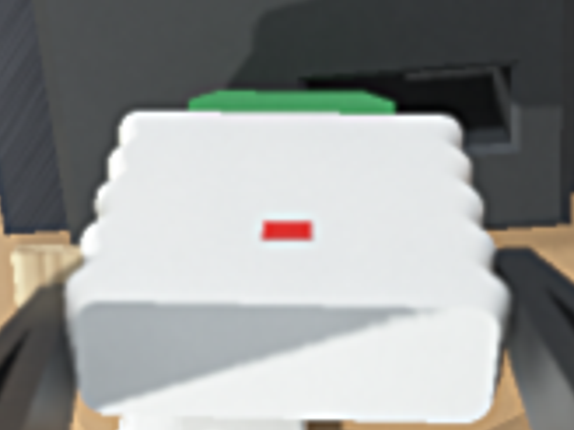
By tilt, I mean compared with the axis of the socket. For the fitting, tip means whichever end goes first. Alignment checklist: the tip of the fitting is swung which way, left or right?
right
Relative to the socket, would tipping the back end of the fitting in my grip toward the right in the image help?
Yes
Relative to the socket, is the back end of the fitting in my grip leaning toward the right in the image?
No
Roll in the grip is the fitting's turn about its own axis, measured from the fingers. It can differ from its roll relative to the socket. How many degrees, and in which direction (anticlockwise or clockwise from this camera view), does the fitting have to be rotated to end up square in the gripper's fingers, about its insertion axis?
5°, anticlockwise
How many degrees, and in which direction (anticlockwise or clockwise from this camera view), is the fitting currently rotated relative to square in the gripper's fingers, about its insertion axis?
5°, clockwise
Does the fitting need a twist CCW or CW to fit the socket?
It needs a 5° twist CCW.
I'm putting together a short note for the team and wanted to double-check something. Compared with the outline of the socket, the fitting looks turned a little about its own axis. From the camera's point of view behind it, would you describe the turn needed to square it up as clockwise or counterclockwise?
Counterclockwise
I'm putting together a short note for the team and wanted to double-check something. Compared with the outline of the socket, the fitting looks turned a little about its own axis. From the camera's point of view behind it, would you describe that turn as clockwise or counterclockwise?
Clockwise
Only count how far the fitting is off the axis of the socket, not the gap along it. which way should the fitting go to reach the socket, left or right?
right
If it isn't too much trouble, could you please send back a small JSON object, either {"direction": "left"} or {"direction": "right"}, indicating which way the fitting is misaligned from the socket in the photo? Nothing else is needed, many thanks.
{"direction": "left"}
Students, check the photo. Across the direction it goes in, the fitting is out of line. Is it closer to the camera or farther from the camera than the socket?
Closer
